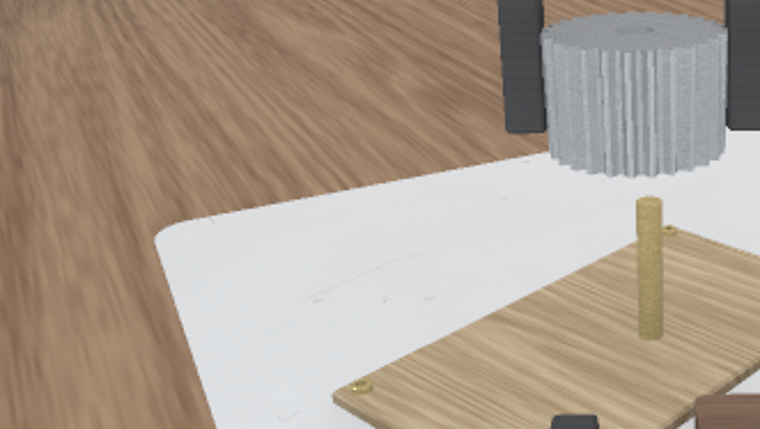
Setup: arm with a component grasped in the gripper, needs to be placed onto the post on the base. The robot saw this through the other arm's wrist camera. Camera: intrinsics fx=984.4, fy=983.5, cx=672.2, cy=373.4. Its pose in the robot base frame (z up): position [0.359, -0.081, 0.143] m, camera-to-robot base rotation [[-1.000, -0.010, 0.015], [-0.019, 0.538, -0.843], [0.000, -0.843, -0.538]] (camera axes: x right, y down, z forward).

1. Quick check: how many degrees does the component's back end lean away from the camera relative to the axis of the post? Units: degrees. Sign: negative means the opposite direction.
1
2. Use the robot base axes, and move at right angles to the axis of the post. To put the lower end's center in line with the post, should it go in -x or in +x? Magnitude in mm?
-x, 0.3 mm
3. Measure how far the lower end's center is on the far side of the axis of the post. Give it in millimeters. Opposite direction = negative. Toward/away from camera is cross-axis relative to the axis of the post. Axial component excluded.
-43.5
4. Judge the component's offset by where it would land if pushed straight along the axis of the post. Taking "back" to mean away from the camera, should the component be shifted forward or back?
back
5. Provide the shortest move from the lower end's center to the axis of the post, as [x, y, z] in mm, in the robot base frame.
[-0.3, -43.6, 0.0]
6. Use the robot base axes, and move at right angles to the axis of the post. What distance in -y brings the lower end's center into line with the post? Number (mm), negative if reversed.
43.6
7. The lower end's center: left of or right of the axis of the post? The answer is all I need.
Left
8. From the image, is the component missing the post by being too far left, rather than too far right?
Yes
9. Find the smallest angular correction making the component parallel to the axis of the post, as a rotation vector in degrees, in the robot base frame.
[-1, 0, 0]
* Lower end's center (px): [637, 147]
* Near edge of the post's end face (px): [649, 206]
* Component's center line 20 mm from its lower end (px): [634, 46]
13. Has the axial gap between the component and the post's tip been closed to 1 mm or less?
No
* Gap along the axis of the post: 29.8 mm
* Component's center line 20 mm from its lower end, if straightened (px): [635, 47]
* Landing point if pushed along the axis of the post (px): [640, 279]
